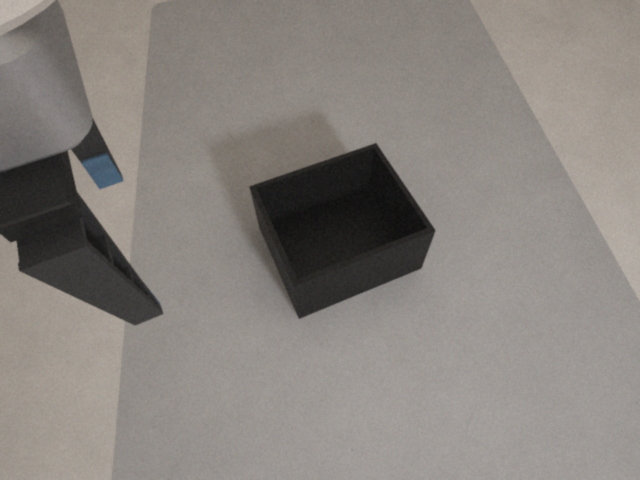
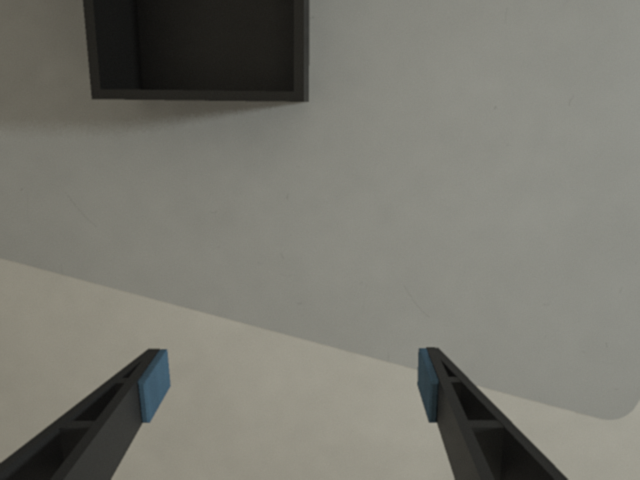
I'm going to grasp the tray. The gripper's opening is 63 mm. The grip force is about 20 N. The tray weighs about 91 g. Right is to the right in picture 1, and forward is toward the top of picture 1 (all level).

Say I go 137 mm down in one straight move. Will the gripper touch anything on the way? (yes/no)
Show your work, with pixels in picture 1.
Path of the gripper's tip: (127, 242) to (207, 349)
Height above the table: 156 mm to 19 mm
Nothing is in the way.
Answer: no
